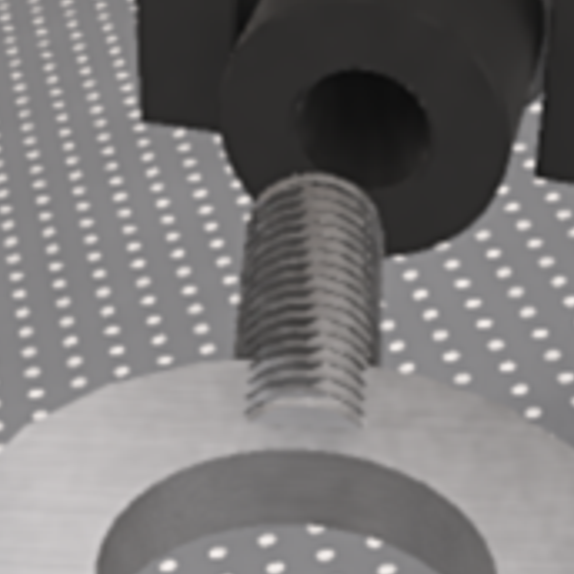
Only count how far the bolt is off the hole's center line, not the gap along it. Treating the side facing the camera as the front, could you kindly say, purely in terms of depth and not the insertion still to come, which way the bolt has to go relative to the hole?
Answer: Toward the front

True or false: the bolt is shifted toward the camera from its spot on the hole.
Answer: False

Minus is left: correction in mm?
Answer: 0.6 mm

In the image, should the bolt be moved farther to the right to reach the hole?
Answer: Yes

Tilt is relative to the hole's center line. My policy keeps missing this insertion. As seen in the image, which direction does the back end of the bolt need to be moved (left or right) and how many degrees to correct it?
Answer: Left, 10 degrees

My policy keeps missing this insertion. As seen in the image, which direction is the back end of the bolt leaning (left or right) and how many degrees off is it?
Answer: Right, 10 degrees

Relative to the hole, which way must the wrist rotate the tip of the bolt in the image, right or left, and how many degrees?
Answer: Right, 10 degrees
